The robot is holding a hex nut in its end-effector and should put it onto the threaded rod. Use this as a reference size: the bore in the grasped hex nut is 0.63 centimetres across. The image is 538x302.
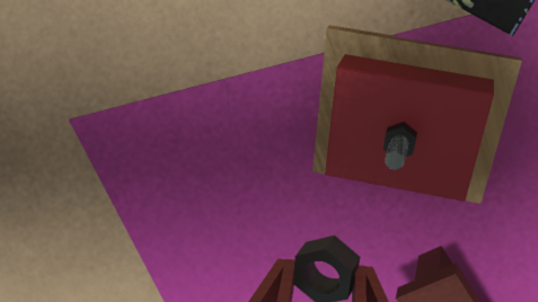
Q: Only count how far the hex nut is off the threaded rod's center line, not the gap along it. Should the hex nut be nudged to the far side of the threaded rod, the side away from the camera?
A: Yes
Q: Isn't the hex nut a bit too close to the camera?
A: Yes
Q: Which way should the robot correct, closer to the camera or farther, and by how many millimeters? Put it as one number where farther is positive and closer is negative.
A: +20.6 mm
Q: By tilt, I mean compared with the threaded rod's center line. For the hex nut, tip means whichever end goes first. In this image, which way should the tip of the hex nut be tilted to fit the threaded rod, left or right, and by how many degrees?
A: Left, 8 degrees
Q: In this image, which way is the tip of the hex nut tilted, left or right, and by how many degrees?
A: Right, 8 degrees
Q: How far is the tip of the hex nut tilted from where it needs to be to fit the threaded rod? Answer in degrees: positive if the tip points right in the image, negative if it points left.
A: +8°
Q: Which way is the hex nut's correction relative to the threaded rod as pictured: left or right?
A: Right
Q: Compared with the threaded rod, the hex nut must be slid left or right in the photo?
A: Right
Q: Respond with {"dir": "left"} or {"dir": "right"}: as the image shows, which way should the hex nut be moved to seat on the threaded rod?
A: {"dir": "right"}
